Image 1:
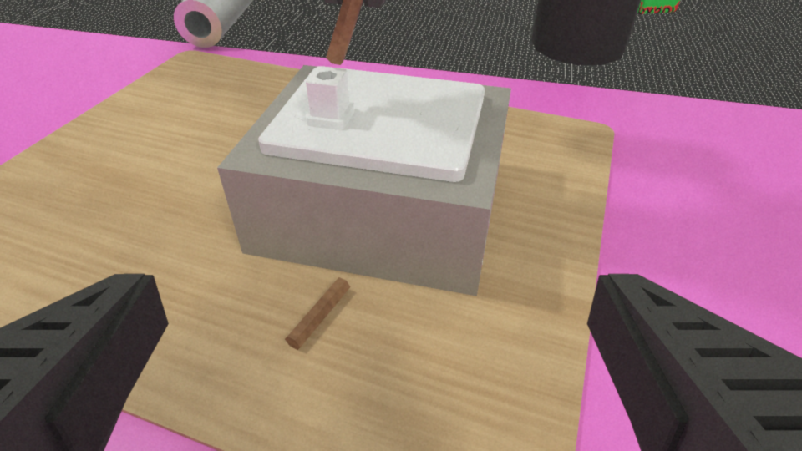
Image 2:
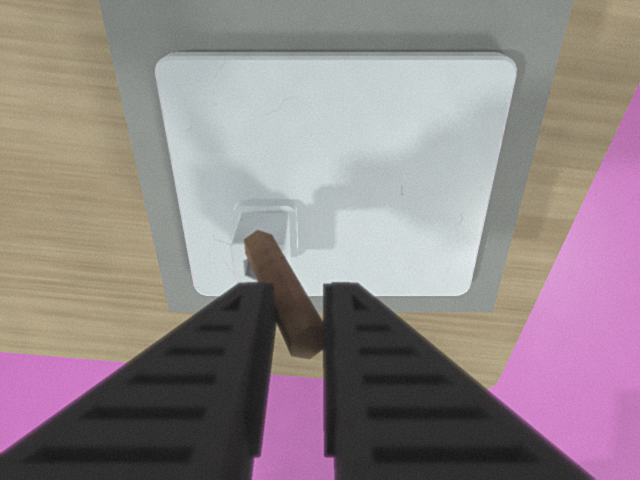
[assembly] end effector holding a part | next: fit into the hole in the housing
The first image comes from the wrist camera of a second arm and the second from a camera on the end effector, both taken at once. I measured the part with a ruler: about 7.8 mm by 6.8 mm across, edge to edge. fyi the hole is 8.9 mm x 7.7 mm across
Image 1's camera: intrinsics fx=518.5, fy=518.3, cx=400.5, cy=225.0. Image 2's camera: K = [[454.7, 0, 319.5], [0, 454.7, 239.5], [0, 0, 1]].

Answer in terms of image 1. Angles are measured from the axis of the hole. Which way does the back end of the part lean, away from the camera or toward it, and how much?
Toward the camera, 7 degrees.
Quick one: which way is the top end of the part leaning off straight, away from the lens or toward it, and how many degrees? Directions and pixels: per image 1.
Toward the lens, 7°
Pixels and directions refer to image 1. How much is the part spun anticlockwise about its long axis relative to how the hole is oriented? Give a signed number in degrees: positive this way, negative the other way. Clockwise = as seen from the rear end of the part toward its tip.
0
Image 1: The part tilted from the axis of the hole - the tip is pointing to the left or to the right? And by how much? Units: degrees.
20 deg left
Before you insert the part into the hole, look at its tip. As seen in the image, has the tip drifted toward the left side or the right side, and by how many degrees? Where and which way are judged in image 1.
The left side, 20 degrees
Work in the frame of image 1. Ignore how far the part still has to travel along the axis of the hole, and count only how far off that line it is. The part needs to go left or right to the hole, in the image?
Left
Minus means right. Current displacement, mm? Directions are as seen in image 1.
-4 mm
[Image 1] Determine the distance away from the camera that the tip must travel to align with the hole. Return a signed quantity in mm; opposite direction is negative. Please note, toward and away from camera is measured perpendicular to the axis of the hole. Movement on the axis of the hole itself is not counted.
-8
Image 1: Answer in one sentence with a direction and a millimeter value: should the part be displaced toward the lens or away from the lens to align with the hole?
It should be displaced 8 mm toward the lens.
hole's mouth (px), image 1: (326, 75)
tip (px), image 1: (334, 59)
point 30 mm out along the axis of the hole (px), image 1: (319, 0)
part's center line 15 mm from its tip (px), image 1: (344, 27)
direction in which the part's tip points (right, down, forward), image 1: [-0.35, 0.64, 0.68]
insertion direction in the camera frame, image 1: [0.00, 0.74, 0.68]
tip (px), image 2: (258, 244)
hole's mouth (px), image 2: (259, 268)
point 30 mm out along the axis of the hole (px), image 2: (242, 356)
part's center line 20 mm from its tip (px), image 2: (283, 291)
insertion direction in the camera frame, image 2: [0.00, -0.52, 0.85]
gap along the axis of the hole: 3 mm
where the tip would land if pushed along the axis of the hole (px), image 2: (259, 237)
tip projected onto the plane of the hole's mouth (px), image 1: (335, 65)
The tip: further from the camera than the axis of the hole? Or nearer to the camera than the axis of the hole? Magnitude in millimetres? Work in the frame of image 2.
9 mm nearer
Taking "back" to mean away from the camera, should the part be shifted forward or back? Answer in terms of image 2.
back
